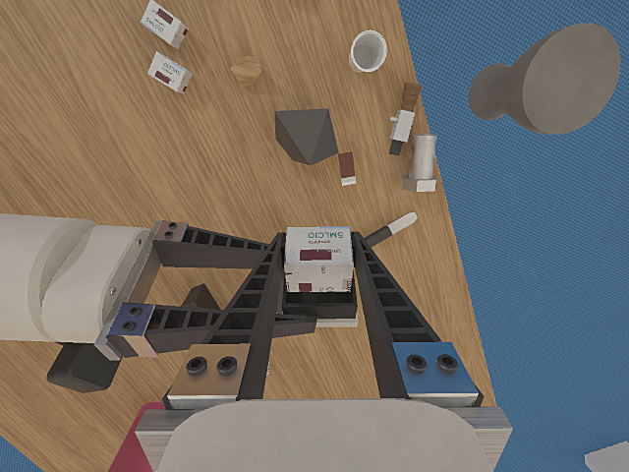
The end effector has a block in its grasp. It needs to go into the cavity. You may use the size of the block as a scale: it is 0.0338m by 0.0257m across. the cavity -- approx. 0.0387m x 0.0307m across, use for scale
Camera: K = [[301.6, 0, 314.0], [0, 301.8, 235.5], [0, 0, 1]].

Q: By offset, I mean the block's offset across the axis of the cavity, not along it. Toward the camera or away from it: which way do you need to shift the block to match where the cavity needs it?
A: Away

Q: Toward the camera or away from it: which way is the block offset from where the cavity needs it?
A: Toward
